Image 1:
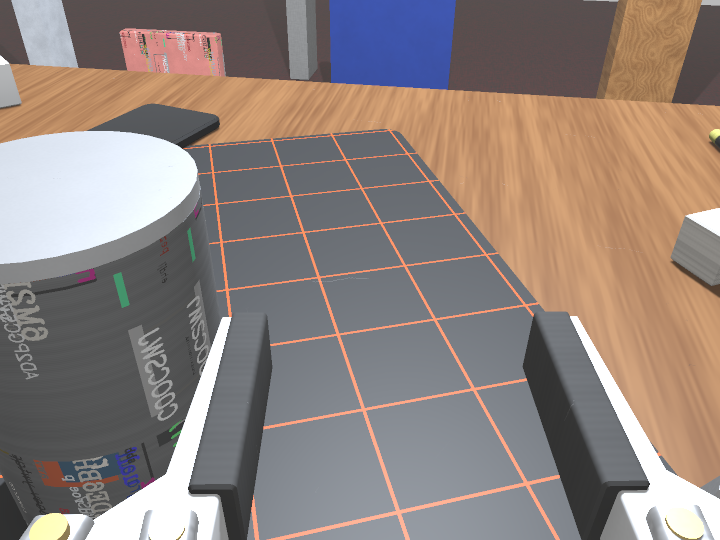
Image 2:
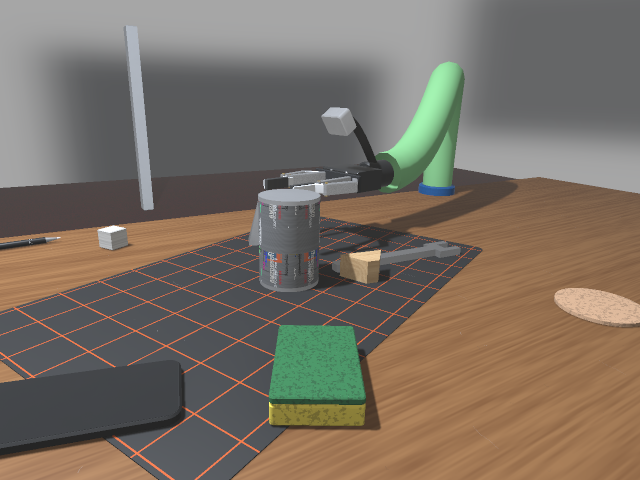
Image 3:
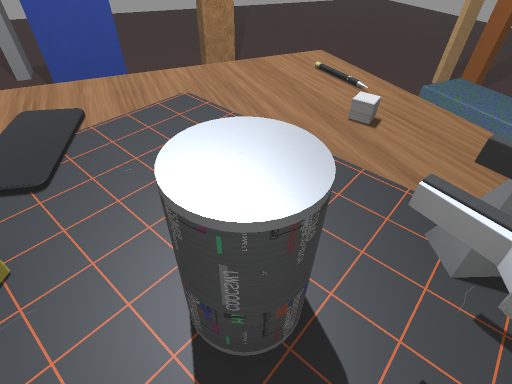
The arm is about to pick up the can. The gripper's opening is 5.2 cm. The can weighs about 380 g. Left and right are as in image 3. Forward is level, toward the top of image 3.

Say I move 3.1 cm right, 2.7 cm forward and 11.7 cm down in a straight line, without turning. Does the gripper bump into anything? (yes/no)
yes
